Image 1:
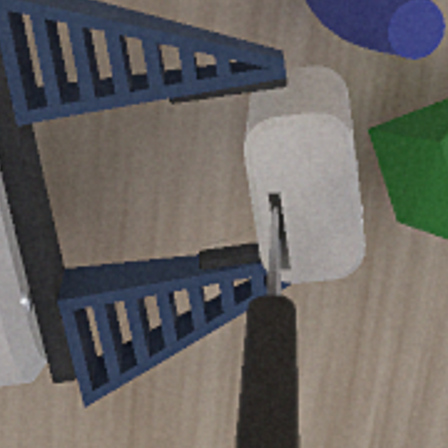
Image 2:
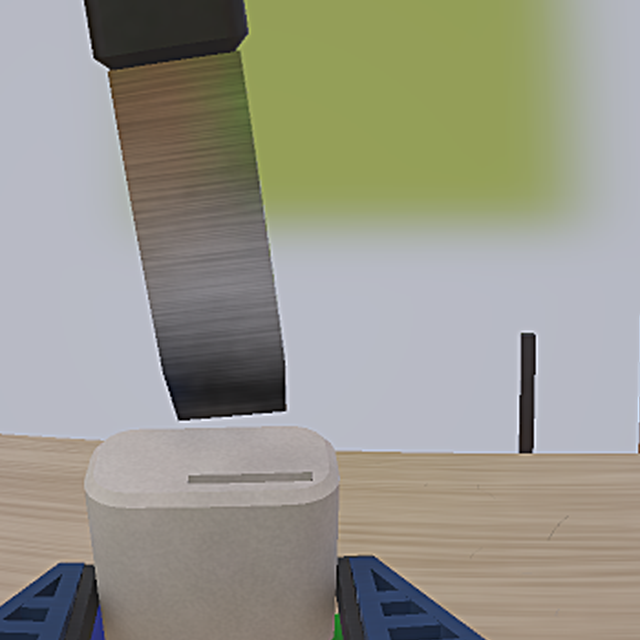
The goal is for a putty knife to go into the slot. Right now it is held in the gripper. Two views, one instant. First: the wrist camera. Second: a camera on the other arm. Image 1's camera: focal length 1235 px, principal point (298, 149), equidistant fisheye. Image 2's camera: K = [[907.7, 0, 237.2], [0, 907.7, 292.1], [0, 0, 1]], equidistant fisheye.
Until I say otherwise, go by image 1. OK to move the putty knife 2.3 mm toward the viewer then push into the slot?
Not yet. That move goes the wrong way. Tilt the putty knife's tail end 7° away from the viewer, pivoting on its tip. Twist it 6° anticlockwise, as seen from its tail end. Shift the putty knife 2.3 mm away from the viewer. Then guide it straight in.
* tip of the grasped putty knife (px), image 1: (276, 244)
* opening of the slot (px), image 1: (279, 232)
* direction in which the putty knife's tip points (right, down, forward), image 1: [0.00, -0.26, 0.97]
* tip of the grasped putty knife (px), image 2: (232, 415)
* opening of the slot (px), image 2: (249, 478)
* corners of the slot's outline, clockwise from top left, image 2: (188, 475), (311, 471), (312, 480), (187, 484)
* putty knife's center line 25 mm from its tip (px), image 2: (204, 250)
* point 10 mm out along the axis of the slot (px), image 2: (248, 419)
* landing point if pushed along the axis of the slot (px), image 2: (234, 478)
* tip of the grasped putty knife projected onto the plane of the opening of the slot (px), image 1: (277, 222)
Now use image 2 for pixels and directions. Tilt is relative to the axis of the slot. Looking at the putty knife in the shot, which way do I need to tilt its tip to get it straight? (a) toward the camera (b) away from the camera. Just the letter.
b
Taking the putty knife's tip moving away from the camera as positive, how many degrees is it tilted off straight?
-2°
